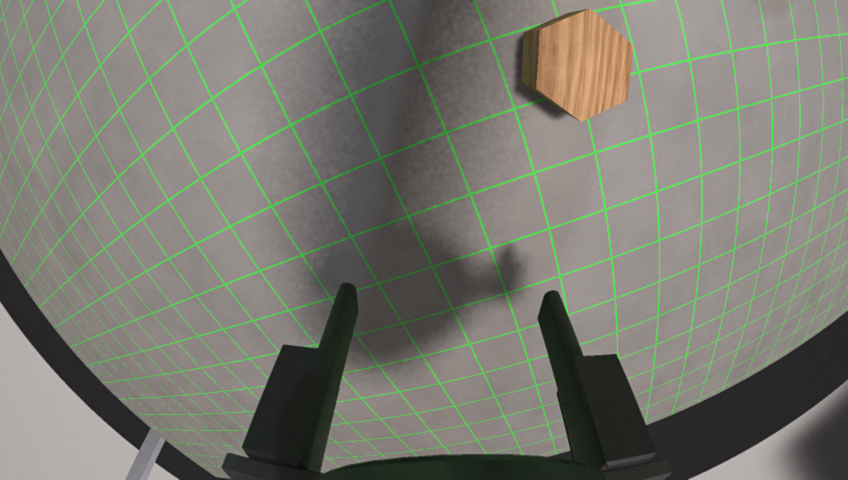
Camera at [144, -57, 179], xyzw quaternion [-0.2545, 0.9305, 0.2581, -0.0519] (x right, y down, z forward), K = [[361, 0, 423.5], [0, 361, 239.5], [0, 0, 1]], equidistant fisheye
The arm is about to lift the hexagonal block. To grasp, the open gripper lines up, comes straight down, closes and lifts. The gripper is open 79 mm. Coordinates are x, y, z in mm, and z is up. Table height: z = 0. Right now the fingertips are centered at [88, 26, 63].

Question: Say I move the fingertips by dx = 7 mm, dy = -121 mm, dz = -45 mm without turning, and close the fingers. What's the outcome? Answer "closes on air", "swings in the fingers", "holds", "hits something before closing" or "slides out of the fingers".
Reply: holds

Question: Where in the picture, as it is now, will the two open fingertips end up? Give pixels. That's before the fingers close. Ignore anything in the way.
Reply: [488, 27] and [648, 56]

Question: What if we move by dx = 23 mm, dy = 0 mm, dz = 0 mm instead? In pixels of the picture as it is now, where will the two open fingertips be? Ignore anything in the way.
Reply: [309, 276] and [499, 285]

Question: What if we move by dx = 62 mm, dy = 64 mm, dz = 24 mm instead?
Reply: [189, 356] and [339, 381]

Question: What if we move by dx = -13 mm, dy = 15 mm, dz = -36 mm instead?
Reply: [380, 285] and [526, 291]

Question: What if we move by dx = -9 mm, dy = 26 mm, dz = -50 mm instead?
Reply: [369, 279] and [504, 284]

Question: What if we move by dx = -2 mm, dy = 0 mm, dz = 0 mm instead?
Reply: [361, 301] and [543, 307]

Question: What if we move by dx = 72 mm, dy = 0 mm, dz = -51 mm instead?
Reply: [259, 179] and [404, 181]
